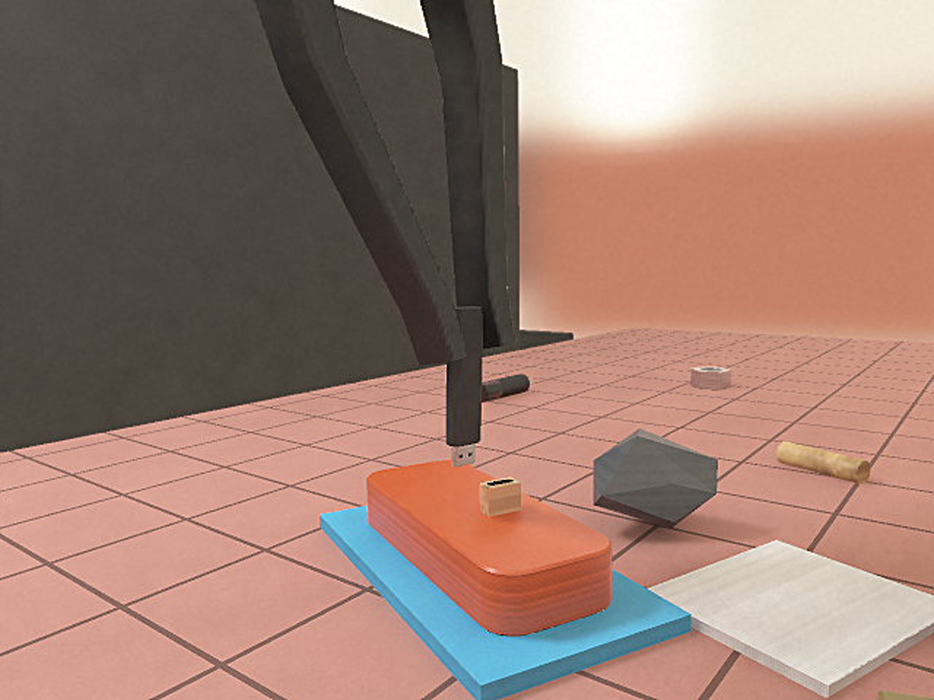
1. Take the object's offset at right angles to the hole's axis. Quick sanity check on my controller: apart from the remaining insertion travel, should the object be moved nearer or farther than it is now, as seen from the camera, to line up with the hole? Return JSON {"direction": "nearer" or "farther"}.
{"direction": "farther"}
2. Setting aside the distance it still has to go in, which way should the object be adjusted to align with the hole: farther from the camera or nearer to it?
Farther
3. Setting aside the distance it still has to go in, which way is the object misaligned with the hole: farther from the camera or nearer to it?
Nearer
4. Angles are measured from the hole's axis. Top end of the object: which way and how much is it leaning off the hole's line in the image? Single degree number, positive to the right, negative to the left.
2°
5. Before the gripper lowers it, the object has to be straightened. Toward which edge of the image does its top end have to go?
Left
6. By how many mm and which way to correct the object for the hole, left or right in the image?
11.4 mm right
